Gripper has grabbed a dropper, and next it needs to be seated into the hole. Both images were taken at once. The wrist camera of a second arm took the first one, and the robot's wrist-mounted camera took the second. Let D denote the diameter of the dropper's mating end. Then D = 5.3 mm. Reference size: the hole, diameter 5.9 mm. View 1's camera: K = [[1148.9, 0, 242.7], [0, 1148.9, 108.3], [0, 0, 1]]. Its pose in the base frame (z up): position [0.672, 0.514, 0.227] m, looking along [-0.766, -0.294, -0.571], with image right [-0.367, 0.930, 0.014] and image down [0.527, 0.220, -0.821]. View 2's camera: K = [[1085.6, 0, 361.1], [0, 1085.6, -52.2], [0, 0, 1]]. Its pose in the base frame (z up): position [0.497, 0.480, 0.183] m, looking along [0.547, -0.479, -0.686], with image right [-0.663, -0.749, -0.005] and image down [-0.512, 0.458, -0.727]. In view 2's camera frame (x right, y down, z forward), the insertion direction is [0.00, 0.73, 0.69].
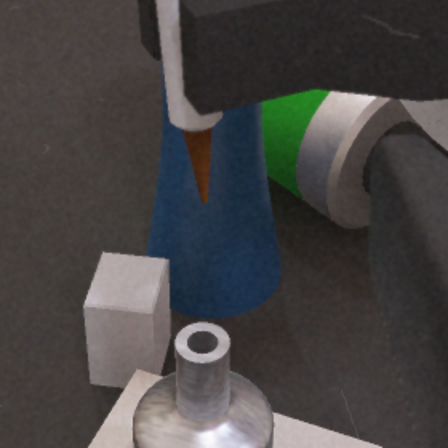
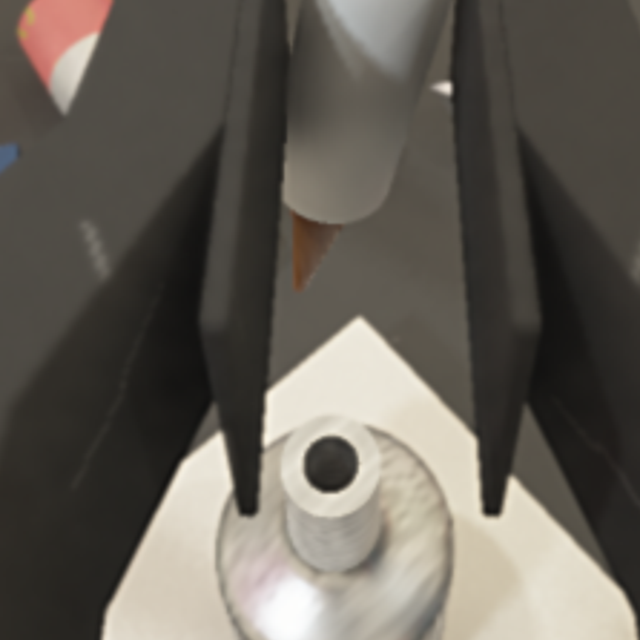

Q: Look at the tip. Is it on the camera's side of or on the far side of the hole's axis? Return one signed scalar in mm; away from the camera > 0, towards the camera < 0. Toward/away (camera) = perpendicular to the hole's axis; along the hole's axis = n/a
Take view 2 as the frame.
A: 0
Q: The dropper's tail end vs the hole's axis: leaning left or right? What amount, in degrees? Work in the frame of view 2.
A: Right, 10 degrees
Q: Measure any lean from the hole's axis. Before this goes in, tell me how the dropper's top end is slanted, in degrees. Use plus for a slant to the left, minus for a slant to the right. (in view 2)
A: -10°
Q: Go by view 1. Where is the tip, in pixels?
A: (204, 201)
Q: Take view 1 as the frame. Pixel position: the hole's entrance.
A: (202, 342)
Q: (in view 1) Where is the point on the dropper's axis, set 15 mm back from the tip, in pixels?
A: (196, 122)
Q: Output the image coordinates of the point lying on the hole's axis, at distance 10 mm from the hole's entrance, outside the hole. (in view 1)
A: (202, 303)
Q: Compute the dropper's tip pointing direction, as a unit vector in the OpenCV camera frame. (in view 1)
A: [0.07, 0.90, 0.43]
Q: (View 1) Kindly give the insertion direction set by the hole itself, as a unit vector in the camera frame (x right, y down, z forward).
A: [-0.01, 0.82, 0.57]
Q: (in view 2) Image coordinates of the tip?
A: (299, 286)
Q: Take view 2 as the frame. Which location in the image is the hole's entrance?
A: (330, 464)
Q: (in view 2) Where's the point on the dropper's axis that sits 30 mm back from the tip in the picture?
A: (364, 40)
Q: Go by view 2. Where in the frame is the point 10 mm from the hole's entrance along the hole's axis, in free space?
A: (328, 422)
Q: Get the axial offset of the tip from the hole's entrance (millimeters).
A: 35 mm
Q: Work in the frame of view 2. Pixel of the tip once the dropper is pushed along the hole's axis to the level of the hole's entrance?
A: (314, 462)
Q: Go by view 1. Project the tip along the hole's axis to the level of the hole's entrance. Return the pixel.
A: (205, 348)
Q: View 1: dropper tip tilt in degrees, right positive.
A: 5
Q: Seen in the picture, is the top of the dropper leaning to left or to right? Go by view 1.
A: left
